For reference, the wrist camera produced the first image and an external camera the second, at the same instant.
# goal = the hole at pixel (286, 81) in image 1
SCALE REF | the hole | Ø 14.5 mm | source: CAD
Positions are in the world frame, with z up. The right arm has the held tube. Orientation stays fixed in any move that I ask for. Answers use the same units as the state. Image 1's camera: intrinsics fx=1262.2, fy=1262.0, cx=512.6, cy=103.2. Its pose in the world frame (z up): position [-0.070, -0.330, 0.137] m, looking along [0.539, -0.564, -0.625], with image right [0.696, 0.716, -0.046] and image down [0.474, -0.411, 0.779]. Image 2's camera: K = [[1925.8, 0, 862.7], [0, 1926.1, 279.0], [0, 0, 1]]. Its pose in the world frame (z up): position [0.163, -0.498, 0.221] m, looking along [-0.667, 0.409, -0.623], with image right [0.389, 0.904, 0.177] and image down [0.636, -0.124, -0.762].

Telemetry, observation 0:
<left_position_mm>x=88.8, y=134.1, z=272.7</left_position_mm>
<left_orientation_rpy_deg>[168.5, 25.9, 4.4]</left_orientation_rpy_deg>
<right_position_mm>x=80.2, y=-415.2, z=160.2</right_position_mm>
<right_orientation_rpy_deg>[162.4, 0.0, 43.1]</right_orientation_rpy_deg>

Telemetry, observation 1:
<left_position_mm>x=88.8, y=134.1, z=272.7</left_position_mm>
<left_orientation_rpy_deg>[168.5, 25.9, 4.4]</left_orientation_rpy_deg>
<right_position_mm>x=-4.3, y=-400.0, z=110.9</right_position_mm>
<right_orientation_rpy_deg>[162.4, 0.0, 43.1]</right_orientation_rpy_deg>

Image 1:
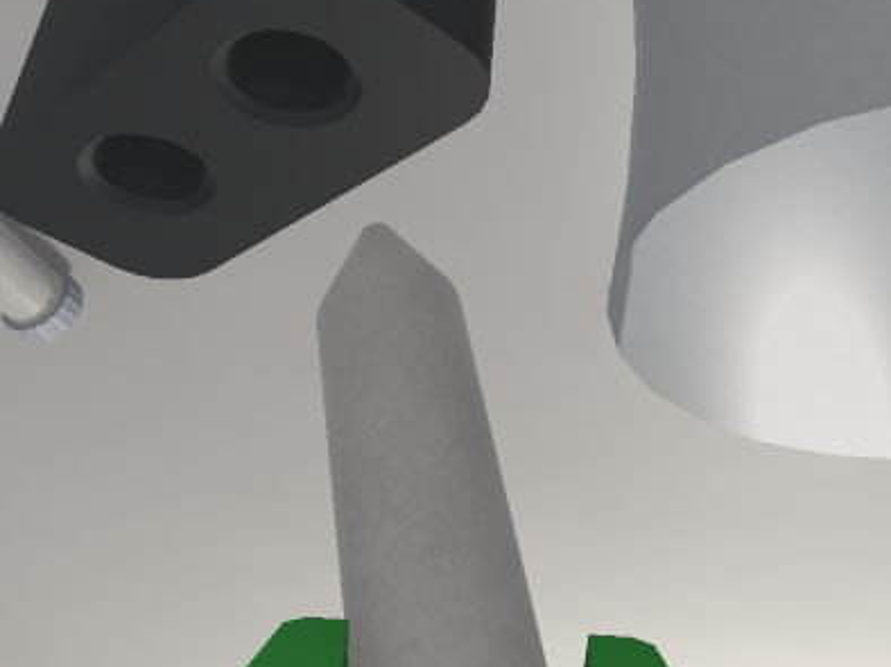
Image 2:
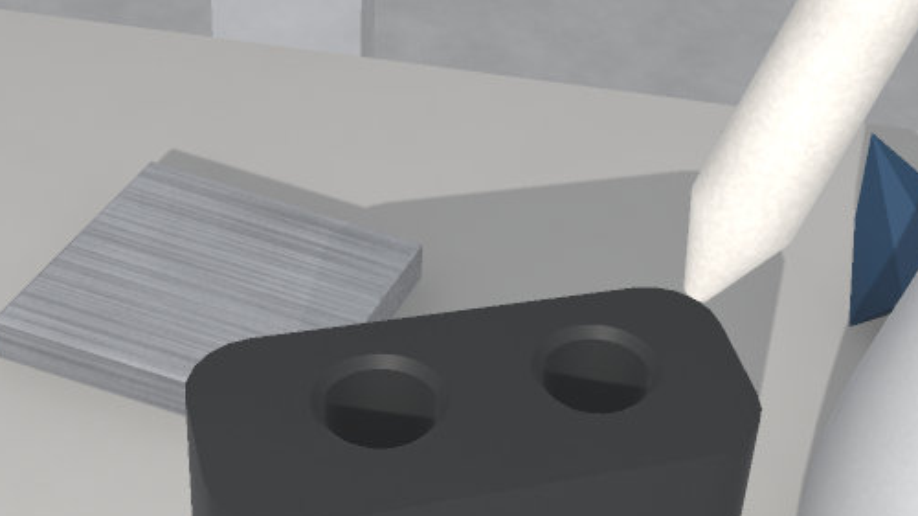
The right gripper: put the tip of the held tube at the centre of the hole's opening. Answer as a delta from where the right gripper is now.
x=-9.2, y=-8.1, z=-19.4
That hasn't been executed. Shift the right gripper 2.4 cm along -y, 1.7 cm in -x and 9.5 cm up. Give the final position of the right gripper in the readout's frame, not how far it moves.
x=-21.3, y=-424.0, z=205.9
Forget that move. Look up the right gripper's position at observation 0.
x=80.2, y=-415.2, z=160.2
